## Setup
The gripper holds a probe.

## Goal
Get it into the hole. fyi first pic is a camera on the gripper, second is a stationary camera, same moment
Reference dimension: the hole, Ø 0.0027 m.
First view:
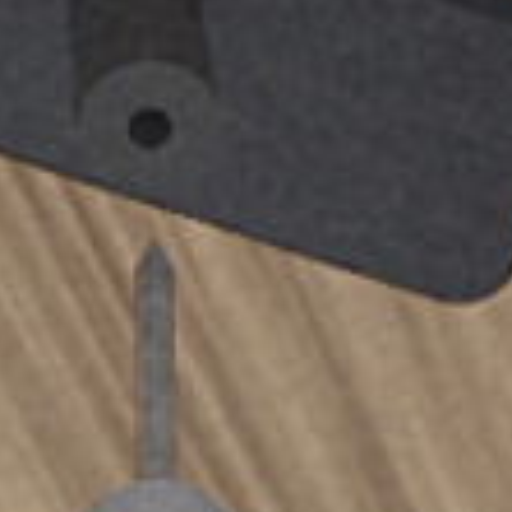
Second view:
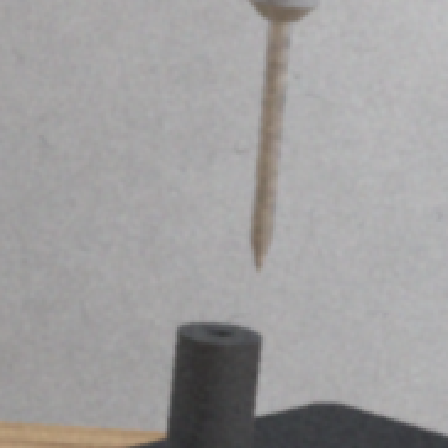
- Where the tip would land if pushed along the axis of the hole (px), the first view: x=146, y=179
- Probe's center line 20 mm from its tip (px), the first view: x=155, y=443
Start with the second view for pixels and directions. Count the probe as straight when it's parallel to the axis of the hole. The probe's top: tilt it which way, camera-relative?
Away from the camera.
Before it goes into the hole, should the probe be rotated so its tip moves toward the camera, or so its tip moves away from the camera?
It should be rotated so its tip moves toward the camera.
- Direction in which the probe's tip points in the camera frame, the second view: [-0.15, 0.94, 0.30]
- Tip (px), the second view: x=258, y=272
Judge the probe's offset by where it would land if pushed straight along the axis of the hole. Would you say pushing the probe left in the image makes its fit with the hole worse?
No
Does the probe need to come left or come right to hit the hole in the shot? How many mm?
Left, 3.2 mm
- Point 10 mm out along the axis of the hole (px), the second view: x=229, y=238
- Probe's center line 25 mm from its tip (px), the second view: x=279, y=32
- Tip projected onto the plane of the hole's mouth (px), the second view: x=251, y=339
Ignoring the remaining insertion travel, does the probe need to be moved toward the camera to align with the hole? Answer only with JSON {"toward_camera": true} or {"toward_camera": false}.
{"toward_camera": false}
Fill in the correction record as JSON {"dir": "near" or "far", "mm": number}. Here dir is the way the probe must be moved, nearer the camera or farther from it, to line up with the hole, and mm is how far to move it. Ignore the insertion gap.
{"dir": "far", "mm": 1.1}
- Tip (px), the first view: x=154, y=241
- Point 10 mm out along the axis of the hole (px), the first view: x=161, y=216
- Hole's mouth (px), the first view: x=149, y=128
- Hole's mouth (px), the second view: x=219, y=333
